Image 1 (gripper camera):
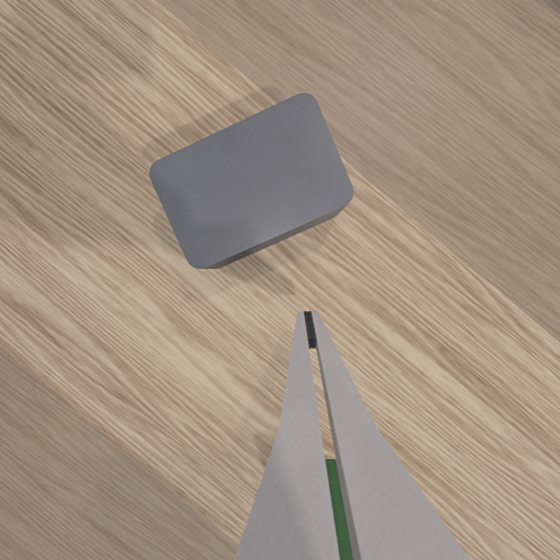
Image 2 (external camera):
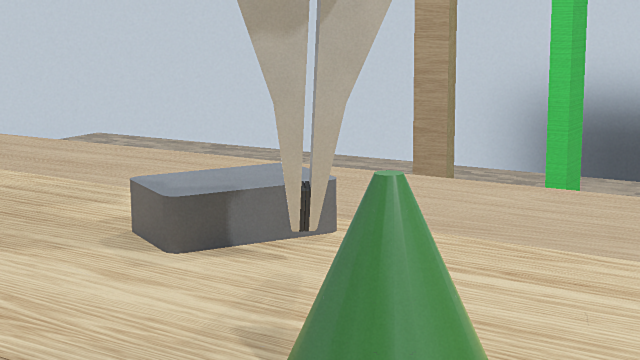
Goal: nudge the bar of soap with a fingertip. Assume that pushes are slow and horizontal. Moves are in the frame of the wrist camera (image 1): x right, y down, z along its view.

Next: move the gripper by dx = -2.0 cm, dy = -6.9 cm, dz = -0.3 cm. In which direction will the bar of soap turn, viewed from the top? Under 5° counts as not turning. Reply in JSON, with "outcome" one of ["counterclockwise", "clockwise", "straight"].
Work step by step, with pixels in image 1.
The push goes from [307, 316] to [268, 180].
In image 1, it goes mostly up.
The center of mass is at [254, 191].
The push's line passes right of the center of mass.
Pushing up, right of the center of mass, turns it counterclockwise.
Answer: {"outcome": "counterclockwise"}
